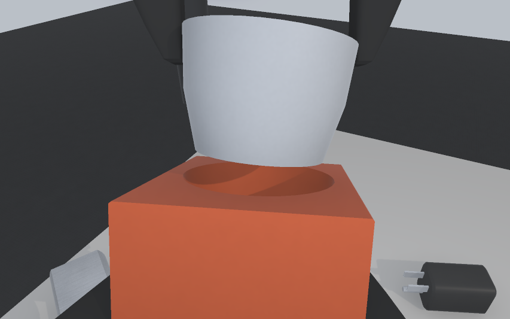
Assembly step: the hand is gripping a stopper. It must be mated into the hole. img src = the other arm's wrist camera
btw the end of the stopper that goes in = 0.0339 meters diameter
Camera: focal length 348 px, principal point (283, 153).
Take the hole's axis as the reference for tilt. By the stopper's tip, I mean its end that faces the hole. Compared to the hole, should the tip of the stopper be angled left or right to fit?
Right.
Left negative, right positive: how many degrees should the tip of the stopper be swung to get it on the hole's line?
3°
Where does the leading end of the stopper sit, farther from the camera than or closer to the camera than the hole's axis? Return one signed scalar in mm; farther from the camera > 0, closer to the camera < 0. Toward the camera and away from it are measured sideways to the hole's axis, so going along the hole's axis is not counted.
-4
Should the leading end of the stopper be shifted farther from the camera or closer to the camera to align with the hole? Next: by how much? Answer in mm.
Farther, 4 mm
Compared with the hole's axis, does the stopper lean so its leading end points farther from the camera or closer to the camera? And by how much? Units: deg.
0 degrees
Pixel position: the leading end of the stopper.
(260, 153)
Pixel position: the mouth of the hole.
(259, 175)
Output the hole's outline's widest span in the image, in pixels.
152 px
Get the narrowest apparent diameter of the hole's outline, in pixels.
34 px
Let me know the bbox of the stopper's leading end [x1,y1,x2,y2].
[195, 143, 322, 167]
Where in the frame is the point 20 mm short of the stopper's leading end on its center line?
(269, 60)
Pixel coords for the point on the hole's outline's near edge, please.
(259, 196)
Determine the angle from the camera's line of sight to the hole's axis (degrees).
77 degrees
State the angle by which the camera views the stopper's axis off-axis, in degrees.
81 degrees
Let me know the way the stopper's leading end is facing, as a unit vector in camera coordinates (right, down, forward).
[-0.11, 0.98, 0.15]
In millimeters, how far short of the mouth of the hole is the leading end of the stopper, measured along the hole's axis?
6 mm
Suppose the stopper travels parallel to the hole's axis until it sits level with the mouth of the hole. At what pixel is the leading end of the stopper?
(259, 179)
